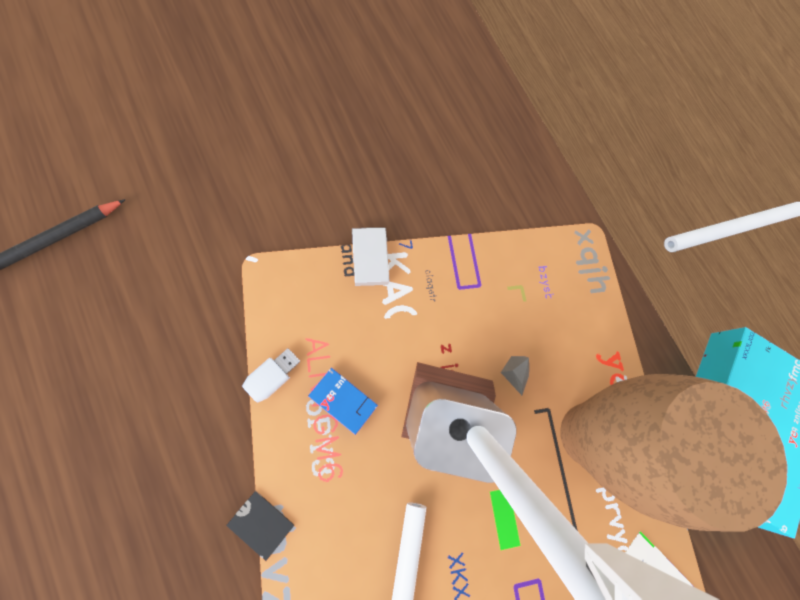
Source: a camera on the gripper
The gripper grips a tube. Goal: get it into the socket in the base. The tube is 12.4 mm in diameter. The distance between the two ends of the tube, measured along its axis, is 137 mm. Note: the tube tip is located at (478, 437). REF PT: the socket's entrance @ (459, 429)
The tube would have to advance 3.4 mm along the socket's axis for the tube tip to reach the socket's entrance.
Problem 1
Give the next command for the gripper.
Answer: Move the tube 9.2 mm left and 3.3 mm up in the image. Then slide it straight in.

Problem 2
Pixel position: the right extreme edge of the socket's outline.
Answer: (471, 429)

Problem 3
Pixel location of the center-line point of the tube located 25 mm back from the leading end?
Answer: (491, 454)

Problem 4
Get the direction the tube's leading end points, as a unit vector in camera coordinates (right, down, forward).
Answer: [-0.07, 0.00, 1.00]

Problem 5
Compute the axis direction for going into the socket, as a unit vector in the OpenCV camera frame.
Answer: [-0.07, 0.00, 1.00]

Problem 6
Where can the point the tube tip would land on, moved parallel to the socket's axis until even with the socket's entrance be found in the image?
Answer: (476, 435)

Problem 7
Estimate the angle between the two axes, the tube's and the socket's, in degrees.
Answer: 0.0
